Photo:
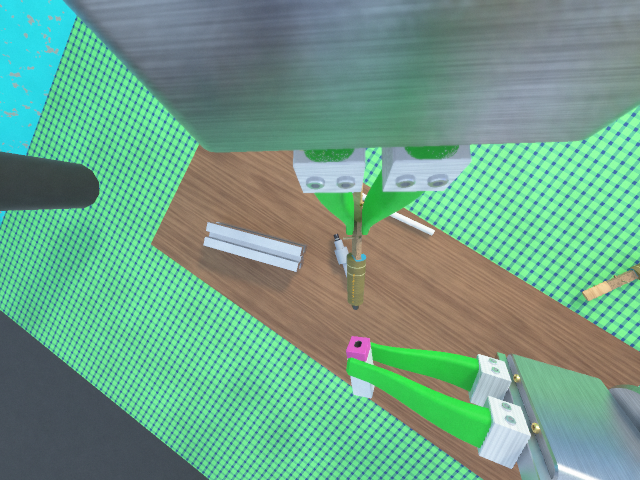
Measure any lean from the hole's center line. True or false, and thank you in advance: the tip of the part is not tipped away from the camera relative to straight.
False
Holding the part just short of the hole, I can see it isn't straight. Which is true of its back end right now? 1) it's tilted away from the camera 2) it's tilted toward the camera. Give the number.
2
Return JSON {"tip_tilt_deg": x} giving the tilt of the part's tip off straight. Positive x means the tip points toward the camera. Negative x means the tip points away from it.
{"tip_tilt_deg": -6}
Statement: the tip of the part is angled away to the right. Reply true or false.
false
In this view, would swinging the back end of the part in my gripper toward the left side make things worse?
No
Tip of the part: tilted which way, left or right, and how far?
8° to the left
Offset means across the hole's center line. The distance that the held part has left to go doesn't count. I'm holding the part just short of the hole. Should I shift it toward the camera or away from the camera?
I should shift it toward the camera.
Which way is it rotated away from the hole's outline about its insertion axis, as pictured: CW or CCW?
CCW
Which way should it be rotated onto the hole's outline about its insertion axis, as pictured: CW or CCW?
CW
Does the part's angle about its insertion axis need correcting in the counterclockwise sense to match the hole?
No.
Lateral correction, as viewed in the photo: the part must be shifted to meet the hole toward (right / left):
Left
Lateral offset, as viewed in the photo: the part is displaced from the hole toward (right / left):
Right
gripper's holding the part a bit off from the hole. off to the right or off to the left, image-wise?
to the right
